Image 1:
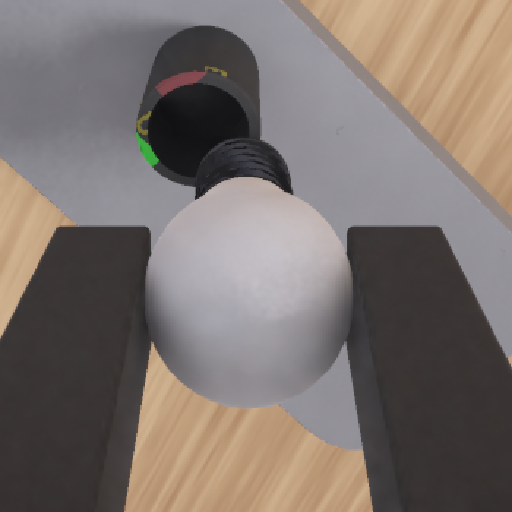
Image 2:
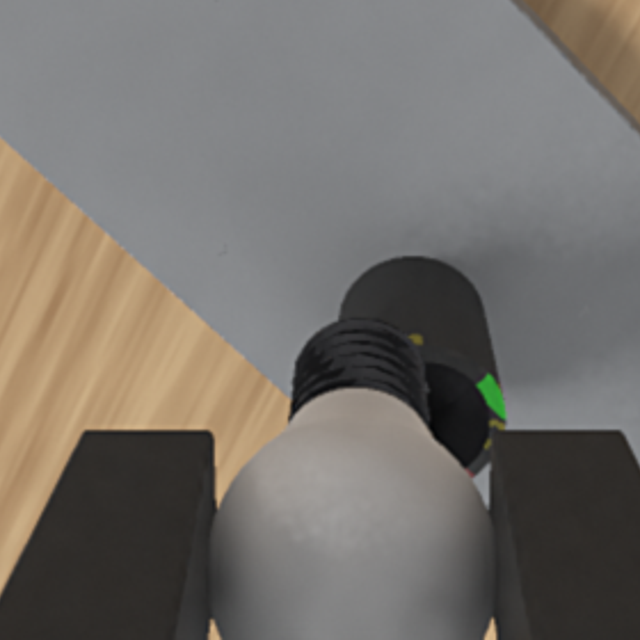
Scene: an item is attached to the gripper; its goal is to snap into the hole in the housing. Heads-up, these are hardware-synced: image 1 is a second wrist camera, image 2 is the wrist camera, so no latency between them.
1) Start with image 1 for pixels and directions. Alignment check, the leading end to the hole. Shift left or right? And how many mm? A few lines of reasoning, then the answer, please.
Leading end at (242, 178), hole at (198, 131)
Gap along the axis ≈ 1.2 mm
Pushed straight in, it lands at (243, 174)
Its miss has a component of 47.3 px right
Scale that way ≈ 8.0 px/mm
Offset = 47.3 / 8.0 = 5.9 mm
So: 5.9 mm left

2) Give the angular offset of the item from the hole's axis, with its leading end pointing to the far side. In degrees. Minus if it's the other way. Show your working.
If it were straight, the item would be seen about 27° from end-on
It's seen about 26° from end-on
Its rear end leans 27 - 26 = 1° to the near side, so its leading end points to the far side
So: 1

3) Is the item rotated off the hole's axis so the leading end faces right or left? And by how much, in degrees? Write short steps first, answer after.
Leading end at (242, 178)
30 mm back along its center line: (250, 323)
If it were straight, that would be at (241, 330)
The difference has a component of 8.3 px right
At about 10.89 px/mm, that's 8.3 / 10.89 = 0.8 mm
Its rear end leans asin(0.8 / 30) = 2° that way, so its leading end points left
So: 2° left

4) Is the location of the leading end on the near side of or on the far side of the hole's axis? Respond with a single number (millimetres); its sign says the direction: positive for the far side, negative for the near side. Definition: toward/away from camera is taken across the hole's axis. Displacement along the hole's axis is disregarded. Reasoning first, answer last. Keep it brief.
Image 1: leading end at (242, 178), hole at (198, 131)
Image 2: leading end at (360, 373), hole at (421, 423)
Let g be the gap along the axis, d the offset away from image 1's camera, and s the offset to the right in image 1
s ≈ 5.9 mm
In image 1 it looks 5.1 mm out along the axis: 0.41 g + 0.91 d - 0.06 s = 5.1
In image 2 it looks -4.7 mm out along the axis: 0.53 g - 0.83 d - 0.14 s = -4.7
Solving: g = 1.2 mm, d = 5.4 mm
So: 5.4
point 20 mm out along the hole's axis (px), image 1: (188, 211)
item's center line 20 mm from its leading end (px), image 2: (354, 518)
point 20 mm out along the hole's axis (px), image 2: (434, 569)
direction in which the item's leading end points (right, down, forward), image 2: [0.03, -0.32, 0.95]
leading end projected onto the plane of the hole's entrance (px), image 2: (360, 366)

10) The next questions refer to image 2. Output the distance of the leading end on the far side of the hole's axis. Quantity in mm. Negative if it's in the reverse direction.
-6.1

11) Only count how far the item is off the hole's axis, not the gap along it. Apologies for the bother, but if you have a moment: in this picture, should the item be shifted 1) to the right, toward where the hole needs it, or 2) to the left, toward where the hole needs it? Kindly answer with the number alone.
1

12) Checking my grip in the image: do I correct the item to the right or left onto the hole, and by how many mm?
Right, 5.2 mm
